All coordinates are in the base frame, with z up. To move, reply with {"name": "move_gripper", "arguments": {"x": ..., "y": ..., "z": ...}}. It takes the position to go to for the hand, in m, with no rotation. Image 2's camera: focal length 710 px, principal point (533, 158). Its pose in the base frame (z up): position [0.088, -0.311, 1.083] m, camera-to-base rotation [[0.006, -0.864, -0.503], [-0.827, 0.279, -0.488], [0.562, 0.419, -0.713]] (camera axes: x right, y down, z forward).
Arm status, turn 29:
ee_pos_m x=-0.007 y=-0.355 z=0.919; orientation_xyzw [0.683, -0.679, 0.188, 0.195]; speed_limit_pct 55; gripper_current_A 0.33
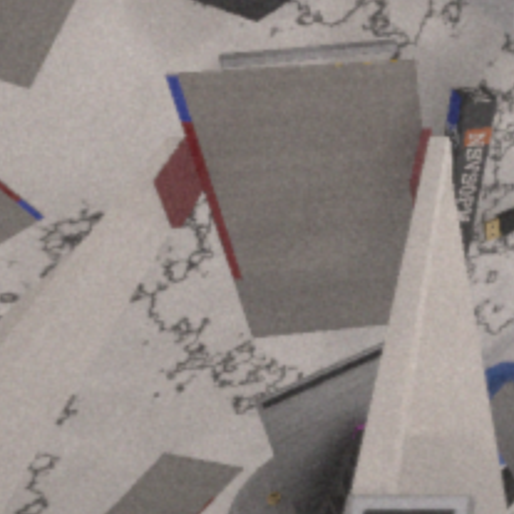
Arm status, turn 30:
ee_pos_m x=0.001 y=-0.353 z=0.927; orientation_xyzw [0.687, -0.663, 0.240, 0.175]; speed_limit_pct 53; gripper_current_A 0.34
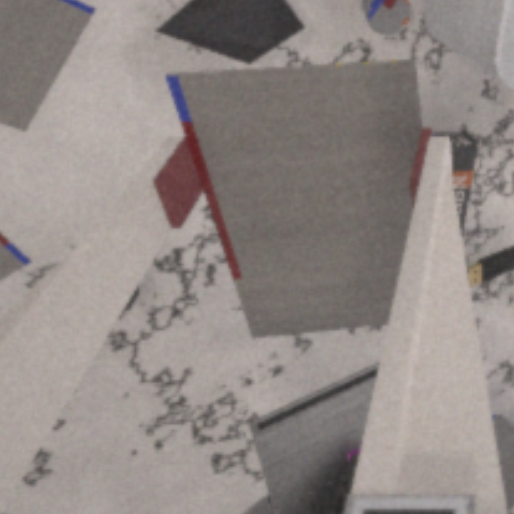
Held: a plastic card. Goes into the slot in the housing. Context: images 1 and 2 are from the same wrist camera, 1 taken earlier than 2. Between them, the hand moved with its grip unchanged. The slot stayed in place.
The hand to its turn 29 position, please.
{"name": "move_gripper", "arguments": {"x": -0.007, "y": -0.355, "z": 0.919}}

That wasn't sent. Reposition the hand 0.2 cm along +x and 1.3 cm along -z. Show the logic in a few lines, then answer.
Now at x=0.001 y=-0.353 z=0.927
Move by x=0.002 y=0.000 z=-0.013
x: 0.001 + 0.002 = 0.003
y: -0.353 + 0.000 = -0.353
z: 0.927 - 0.013 = 0.914
So: {"name": "move_gripper", "arguments": {"x": 0.003, "y": -0.353, "z": 0.914}}
